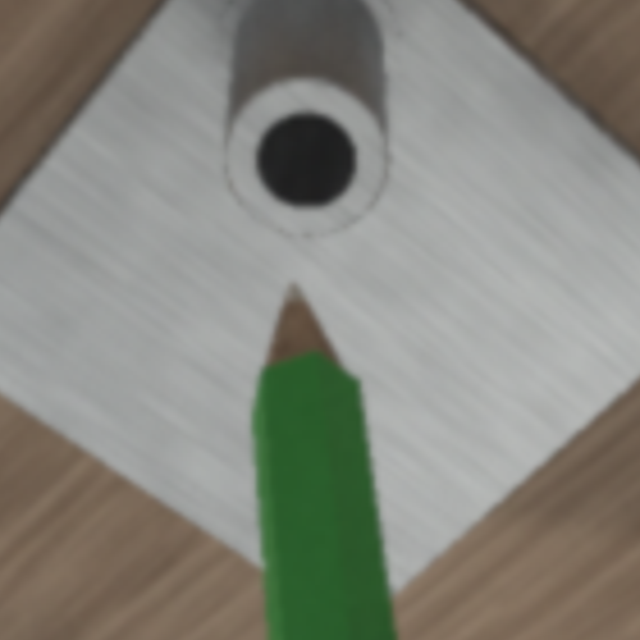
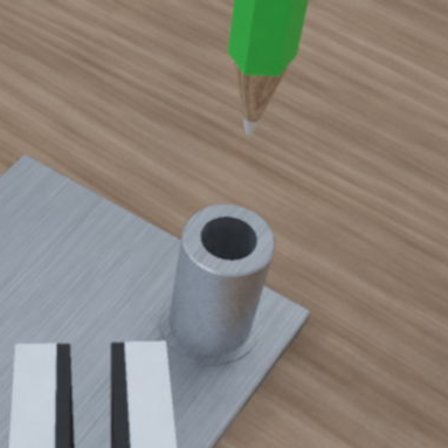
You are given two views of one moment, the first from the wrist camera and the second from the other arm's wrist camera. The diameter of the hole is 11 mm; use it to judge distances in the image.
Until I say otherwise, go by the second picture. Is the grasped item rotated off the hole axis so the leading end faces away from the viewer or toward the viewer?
away
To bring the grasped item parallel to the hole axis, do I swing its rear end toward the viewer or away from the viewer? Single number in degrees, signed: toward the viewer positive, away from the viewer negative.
-5
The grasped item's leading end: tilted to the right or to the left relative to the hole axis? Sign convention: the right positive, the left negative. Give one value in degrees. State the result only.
2
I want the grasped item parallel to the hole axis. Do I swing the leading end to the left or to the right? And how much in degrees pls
2 degrees left
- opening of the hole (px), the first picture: [306, 161]
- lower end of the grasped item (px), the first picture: [293, 286]
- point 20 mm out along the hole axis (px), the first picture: [304, 251]
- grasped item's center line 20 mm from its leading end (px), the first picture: [306, 410]
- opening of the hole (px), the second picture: [228, 238]
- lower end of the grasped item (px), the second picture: [249, 133]
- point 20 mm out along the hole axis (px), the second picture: [245, 164]
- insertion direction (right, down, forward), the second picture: [-0.01, 0.54, 0.84]
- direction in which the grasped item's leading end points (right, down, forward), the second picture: [0.05, 0.48, 0.88]
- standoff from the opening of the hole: 2.65 cm
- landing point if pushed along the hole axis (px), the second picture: [226, 234]
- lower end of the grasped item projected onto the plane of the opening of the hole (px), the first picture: [296, 163]
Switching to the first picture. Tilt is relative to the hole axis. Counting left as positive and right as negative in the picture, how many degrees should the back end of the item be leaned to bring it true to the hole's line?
4°
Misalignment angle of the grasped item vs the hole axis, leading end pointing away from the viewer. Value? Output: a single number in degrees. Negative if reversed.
-4
